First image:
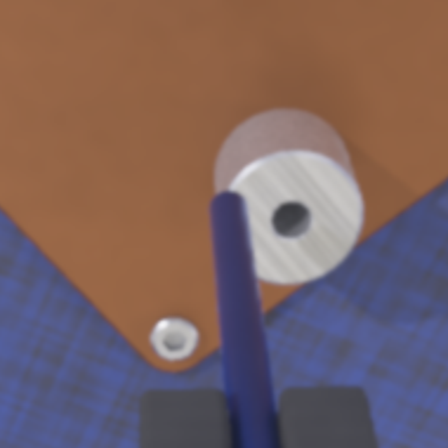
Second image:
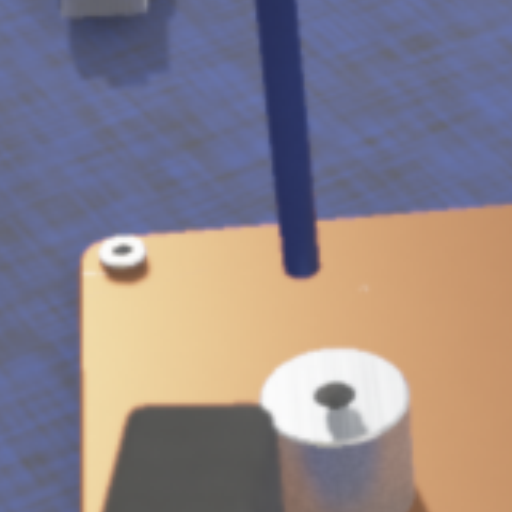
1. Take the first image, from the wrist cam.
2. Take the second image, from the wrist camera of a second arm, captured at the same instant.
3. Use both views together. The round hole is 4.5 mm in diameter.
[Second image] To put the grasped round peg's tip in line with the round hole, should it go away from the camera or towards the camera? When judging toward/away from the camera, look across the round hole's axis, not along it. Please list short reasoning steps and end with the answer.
The second image: tip at [302, 271], round hole at [334, 394]
The first image: tip at [228, 207], round hole at [291, 220]
Let g be the gap along the axis, d the offset away from the second image's camera, and s the offset to the right in the second image
s ≈ -2.3 mm
In the second image it looks 13.2 mm out along the axis: 0.77 g + 0.63 d = 13.2
In the first image it looks -2.9 mm out along the axis: 0.4 g - 0.83 d - 0.39 s = -2.9
Solving: g = 9.6 mm, d = 9.2 mm
Final answer: Towards
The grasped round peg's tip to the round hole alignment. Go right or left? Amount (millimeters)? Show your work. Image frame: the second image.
Tip at [302, 271], round hole at [334, 394]
Gap along the axis ≈ 9.5 mm
Pushed straight in, it lands at [308, 342]
Its miss has a component of 21.7 px left
Scale that way ≈ 9.37 px/mm
Offset = 21.7 / 9.37 = 2.3 mm
Final answer: 2.3 mm right
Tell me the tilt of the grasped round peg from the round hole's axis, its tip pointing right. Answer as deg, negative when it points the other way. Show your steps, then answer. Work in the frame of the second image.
Tip at [302, 271]
30 mm back along its center line: [277, 25]
If it were straight, that would be at [280, 24]
The difference has a component of 2.9 px left
At about 10.23 px/mm, that's 2.9 / 10.23 = 0.3 mm
Its back end leans asin(0.3 / 30) = 1° that way, so its tip points right
Final answer: 1
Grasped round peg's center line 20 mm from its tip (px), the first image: [237, 292]
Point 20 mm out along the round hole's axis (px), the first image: [308, 300]
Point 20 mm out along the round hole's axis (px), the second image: [322, 240]
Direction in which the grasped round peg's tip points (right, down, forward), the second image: [0.04, 0.72, 0.70]
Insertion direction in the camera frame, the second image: [0.03, 0.72, 0.69]
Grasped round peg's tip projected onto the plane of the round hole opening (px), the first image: [223, 172]
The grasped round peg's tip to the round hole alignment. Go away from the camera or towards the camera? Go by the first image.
Away
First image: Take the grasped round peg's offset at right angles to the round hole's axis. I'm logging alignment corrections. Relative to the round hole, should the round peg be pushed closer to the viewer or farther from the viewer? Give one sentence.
It should be pushed farther from the viewer.
